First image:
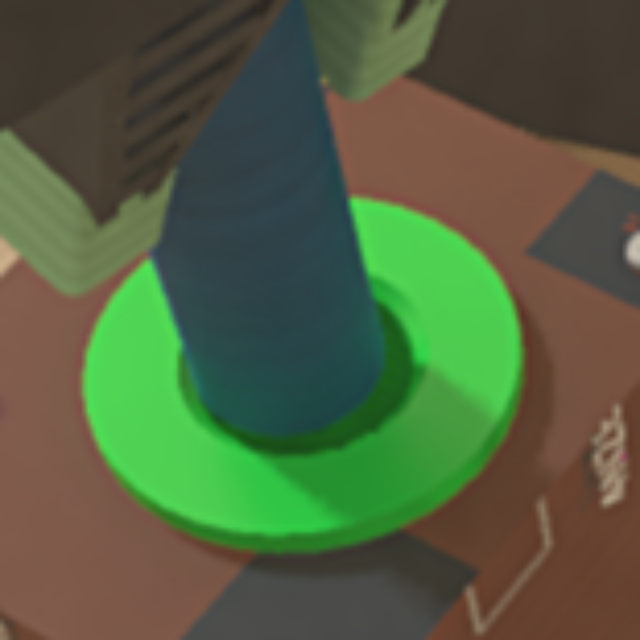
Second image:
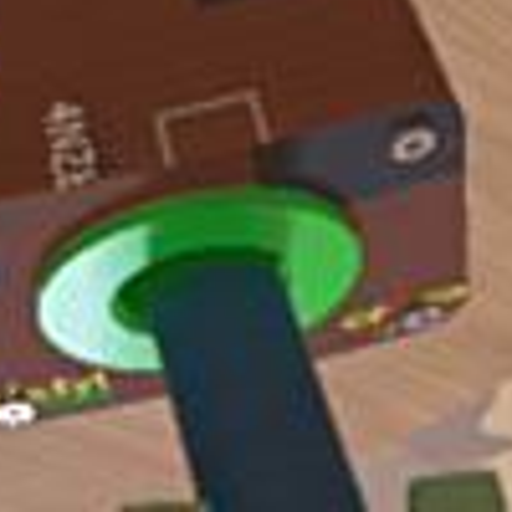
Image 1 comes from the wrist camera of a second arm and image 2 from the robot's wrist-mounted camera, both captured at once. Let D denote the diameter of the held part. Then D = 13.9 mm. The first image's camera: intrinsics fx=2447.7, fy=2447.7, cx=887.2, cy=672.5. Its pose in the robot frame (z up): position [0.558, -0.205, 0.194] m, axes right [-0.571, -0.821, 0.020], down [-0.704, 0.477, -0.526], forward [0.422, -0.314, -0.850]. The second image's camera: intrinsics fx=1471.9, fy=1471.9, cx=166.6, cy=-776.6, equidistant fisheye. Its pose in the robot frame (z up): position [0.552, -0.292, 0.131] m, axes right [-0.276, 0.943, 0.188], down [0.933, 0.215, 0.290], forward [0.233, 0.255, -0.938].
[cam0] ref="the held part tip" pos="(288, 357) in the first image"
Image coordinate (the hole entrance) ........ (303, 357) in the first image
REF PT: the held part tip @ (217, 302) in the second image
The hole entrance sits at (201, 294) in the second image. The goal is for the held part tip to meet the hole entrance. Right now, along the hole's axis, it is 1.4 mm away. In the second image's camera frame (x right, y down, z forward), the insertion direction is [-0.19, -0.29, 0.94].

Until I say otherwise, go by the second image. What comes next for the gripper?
Move the held part 1.2 mm left. Then slide it straight in.
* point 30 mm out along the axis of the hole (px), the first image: (216, 55)
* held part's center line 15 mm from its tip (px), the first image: (248, 221)
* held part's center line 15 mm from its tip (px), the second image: (255, 425)
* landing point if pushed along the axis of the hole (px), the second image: (214, 291)
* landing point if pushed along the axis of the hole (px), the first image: (292, 368)
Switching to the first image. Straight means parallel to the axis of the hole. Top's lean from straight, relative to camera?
2.1° toward the camera.
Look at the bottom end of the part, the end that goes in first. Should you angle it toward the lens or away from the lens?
toward
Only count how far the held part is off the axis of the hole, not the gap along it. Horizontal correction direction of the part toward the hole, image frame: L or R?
R
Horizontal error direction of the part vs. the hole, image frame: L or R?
L
